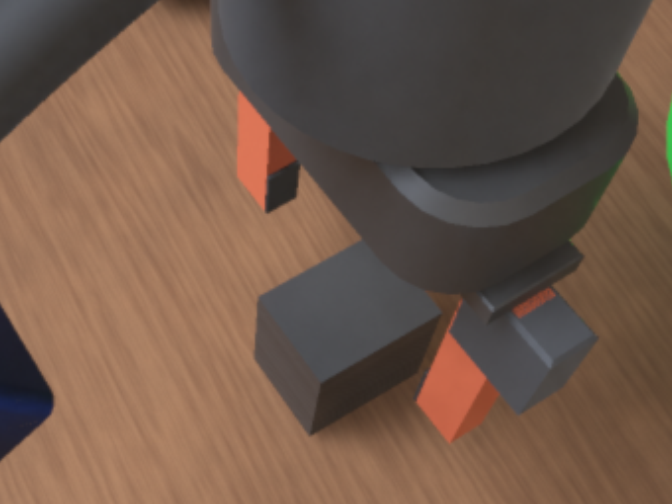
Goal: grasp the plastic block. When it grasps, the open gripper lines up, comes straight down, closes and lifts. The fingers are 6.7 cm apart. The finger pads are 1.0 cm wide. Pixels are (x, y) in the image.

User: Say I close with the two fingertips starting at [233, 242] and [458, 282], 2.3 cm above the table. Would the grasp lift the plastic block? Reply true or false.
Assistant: false
